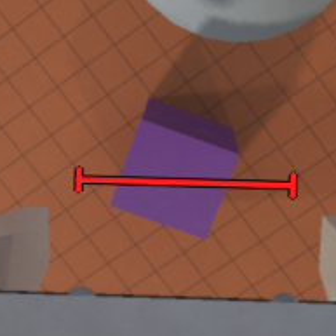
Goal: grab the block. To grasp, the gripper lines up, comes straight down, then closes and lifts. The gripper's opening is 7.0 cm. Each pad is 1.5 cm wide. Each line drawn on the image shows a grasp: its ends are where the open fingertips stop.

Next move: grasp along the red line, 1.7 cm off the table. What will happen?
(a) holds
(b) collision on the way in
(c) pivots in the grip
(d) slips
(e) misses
a
